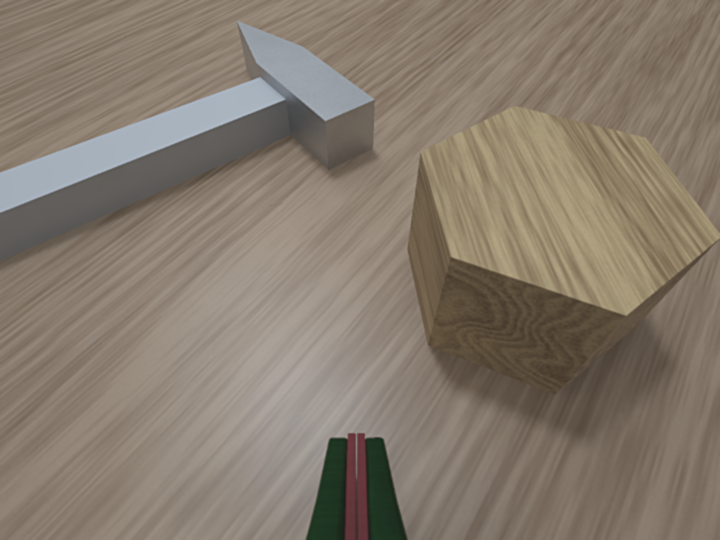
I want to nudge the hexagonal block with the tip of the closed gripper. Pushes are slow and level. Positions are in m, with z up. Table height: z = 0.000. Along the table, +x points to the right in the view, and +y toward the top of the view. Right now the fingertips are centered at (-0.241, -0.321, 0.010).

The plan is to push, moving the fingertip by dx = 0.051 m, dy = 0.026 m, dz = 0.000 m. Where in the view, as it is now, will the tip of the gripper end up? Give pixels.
(572, 344)

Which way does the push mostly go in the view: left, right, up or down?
right

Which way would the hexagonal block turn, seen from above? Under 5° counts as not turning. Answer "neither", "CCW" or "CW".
CCW
